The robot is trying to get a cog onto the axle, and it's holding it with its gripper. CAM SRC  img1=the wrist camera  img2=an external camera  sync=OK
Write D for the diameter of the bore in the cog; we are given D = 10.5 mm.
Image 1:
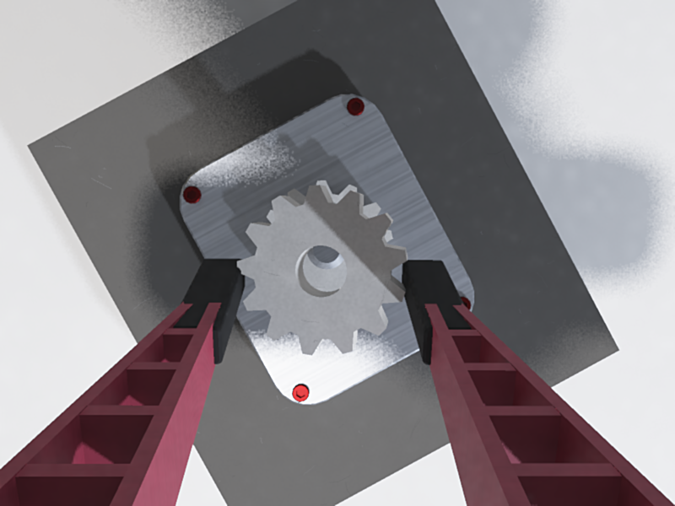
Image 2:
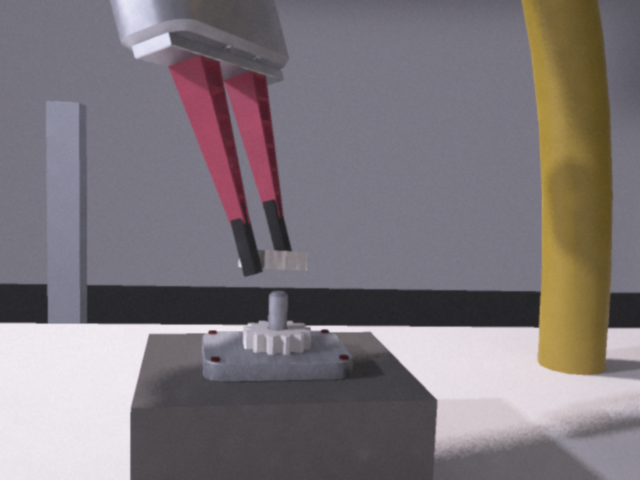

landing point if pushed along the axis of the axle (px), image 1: [326, 264]
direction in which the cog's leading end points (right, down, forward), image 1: [0.12, -0.06, 0.99]
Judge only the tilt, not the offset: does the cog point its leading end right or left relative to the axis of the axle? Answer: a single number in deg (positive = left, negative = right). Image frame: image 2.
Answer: +1
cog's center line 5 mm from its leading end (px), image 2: [273, 258]
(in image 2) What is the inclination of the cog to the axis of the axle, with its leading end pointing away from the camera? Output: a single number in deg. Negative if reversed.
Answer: -8
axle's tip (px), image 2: [278, 292]
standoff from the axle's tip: 12 mm
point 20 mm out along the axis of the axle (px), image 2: [279, 252]
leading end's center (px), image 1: [327, 267]
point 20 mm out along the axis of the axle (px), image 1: [327, 252]
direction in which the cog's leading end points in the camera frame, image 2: [-0.05, 1.00, -0.03]
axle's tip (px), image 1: [326, 249]
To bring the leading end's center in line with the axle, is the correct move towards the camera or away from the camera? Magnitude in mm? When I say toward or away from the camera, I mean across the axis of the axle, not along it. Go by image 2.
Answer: 1 mm towards
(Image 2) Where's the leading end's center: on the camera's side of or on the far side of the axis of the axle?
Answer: far side
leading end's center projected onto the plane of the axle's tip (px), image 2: [272, 291]
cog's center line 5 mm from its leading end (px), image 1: [323, 269]
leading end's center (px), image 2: [272, 268]
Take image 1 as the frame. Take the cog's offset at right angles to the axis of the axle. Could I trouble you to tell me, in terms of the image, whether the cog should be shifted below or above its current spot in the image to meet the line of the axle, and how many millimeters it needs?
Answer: Above, 3 mm
